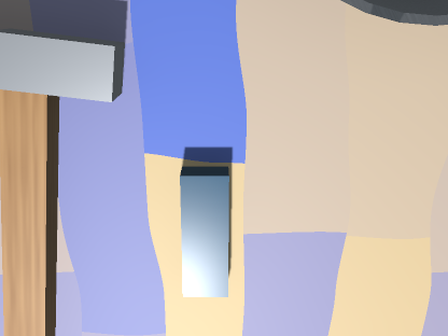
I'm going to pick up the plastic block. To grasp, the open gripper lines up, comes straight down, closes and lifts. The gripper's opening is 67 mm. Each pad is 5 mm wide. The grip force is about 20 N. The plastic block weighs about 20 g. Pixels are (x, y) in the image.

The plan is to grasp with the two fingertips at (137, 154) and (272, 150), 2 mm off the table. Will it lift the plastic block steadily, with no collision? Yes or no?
No
